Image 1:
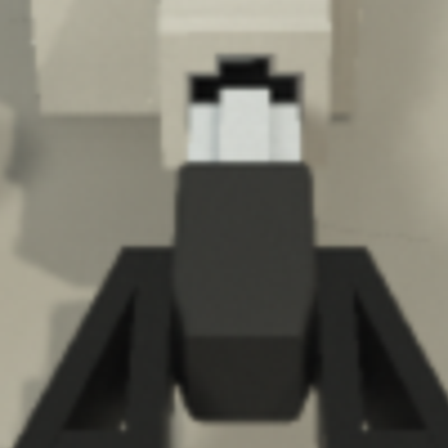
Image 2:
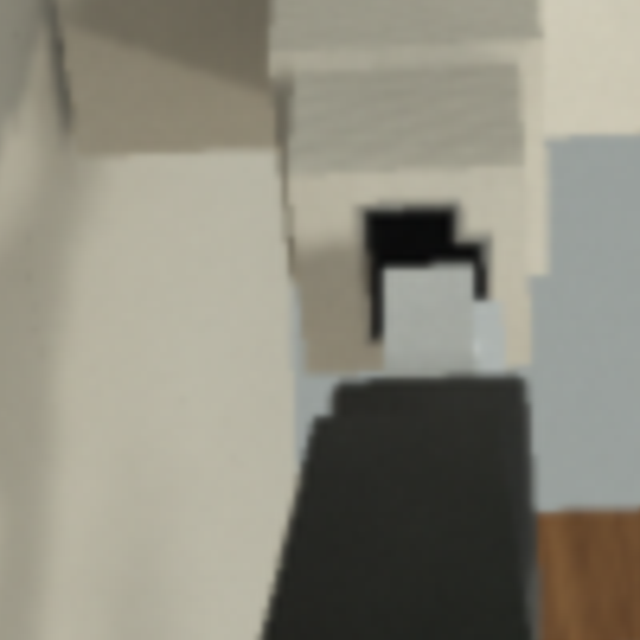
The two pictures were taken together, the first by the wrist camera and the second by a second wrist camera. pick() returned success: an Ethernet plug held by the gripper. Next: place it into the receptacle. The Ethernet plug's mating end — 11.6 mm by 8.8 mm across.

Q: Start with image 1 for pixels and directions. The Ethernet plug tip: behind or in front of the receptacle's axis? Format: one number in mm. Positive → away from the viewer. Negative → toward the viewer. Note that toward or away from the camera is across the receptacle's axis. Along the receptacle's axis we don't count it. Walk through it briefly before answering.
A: Image 1: tip at (244, 130), receptacle at (244, 102)
Image 2: tip at (431, 328), receptacle at (412, 273)
Let g be the gap along the axis, d the offset away from image 1's camera, and s the offset to the right in image 1
s ≈ 0.0 mm
In image 1 it looks 3.1 mm out along the axis: 0.56 g + 0.83 d = 3.1
In image 2 it looks 1.5 mm across the axis (right is positive): -1.0 d + 0.06 s = 1.5
Solving: g = 7.8 mm, d = -1.5 mm
Answer: -1.5

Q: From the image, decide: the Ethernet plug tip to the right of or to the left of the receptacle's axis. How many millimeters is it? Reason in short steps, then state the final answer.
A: Tip at (244, 130), receptacle at (244, 102)
Gap along the axis ≈ 7.7 mm
Pushed straight in, it lands at (244, 91)
Its miss has a component of 0.4 px to the left
Scale that way ≈ 8.87 px/mm
Offset = 0.4 / 8.87 = 0.0 mm
Answer: 0.0 mm

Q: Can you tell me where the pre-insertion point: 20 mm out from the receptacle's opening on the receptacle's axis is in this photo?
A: (245, 209)

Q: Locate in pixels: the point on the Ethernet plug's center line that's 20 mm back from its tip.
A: (244, 243)

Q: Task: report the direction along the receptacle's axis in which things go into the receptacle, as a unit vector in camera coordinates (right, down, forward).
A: [0.00, -0.61, 0.79]

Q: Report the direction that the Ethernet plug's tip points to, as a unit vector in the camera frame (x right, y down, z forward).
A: [0.00, -0.61, 0.79]

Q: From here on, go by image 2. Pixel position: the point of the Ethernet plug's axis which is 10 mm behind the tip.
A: (432, 406)

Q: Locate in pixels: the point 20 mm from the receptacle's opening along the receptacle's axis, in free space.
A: (412, 427)

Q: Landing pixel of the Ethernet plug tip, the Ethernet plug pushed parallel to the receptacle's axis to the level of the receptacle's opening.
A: (431, 272)
